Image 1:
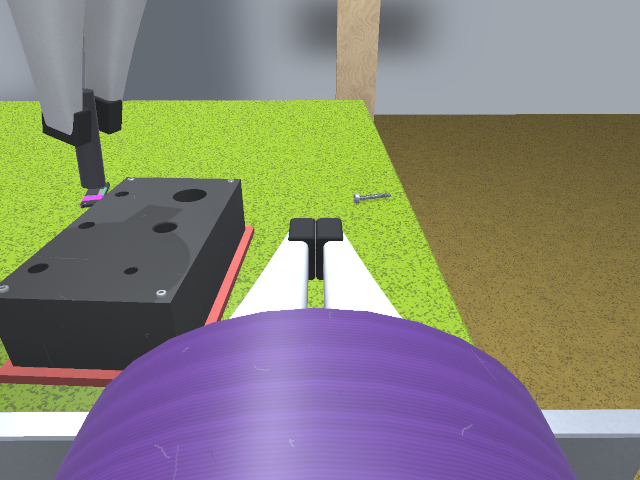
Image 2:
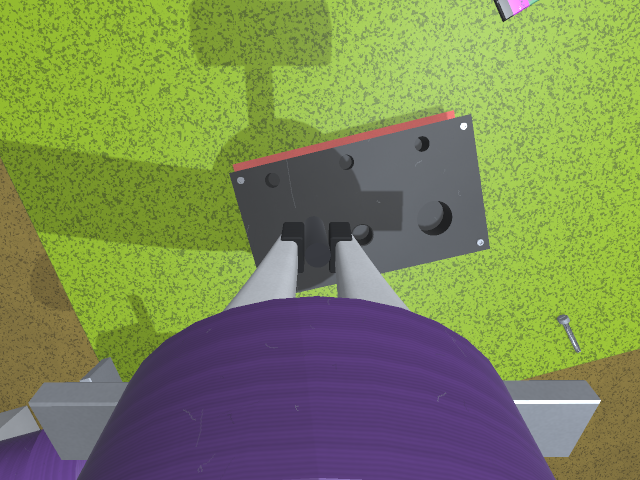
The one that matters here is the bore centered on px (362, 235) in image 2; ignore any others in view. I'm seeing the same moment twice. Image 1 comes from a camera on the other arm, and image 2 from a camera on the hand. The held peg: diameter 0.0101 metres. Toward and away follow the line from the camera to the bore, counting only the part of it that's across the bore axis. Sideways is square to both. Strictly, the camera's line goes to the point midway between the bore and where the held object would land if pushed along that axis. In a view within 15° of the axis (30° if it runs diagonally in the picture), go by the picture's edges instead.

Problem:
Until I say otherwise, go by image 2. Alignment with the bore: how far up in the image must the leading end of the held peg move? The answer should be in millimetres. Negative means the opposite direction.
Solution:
-11.8
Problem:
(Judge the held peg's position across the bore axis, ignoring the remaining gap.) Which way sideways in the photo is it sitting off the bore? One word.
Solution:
left
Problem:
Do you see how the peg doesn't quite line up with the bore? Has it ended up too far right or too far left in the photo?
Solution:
It's ended up too far left.
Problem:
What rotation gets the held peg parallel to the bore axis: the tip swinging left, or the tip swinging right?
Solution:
Right
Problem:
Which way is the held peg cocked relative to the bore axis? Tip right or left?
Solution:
Left
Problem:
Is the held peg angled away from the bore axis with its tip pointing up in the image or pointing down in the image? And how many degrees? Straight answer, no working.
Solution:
5 degrees up
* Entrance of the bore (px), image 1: (165, 227)
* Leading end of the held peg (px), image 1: (93, 184)
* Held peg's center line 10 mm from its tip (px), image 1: (90, 163)
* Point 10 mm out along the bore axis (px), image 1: (161, 210)
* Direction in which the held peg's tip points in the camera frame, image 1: [-0.10, 0.88, 0.46]
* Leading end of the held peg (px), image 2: (313, 226)
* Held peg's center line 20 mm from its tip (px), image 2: (315, 238)
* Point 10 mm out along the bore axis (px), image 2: (364, 238)
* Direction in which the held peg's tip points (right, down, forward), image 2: [-0.05, -0.31, 0.95]
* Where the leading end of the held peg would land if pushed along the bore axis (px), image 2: (314, 215)
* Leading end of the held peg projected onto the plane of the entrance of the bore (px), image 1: (110, 249)
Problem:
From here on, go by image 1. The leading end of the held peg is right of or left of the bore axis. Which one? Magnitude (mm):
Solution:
27.6 mm left
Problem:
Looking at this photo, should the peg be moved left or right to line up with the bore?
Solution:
It should be moved right.
